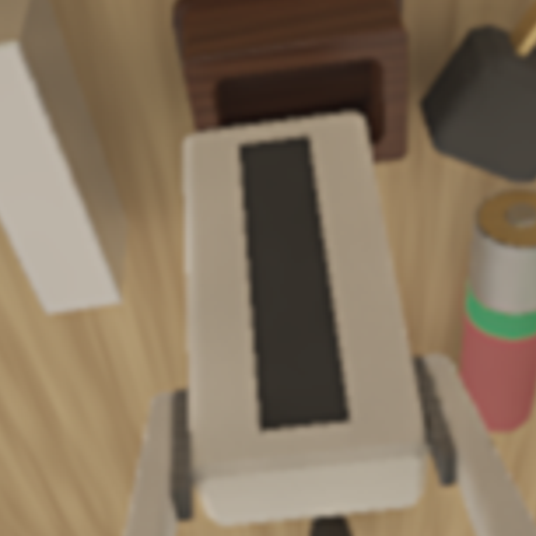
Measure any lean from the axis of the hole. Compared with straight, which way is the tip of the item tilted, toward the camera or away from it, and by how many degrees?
Toward the camera, 8°
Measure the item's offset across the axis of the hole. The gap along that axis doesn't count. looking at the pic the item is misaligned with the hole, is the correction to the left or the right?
to the right
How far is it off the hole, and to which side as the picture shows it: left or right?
5.3 mm to the left
